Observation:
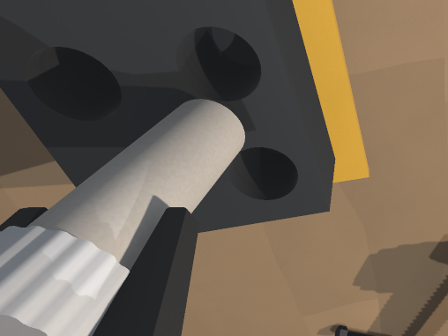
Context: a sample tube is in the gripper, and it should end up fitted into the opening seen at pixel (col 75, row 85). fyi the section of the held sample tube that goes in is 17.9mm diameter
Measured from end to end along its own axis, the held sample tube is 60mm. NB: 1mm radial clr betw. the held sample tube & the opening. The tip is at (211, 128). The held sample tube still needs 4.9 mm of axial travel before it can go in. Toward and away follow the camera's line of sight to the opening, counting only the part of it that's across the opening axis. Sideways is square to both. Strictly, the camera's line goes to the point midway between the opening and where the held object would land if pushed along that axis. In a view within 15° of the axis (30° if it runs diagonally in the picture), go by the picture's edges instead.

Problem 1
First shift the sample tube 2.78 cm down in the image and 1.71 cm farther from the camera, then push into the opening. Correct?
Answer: No. That move goes the wrong way. Swing the sample tube's tail end 5.6° down in the image and 5.5° closer to the camera, pivoting on its tip. Shift the sample tube 2.78 cm up in the image and 1.71 cm farther from the camera. Then slide it straight in.
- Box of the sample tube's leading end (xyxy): [179, 100, 243, 153]
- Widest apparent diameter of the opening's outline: 102 px
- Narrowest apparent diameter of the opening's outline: 65 px
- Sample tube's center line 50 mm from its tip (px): (50, 291)
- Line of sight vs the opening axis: 40.5°
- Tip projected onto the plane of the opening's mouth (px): (217, 119)
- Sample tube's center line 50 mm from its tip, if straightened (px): (100, 293)
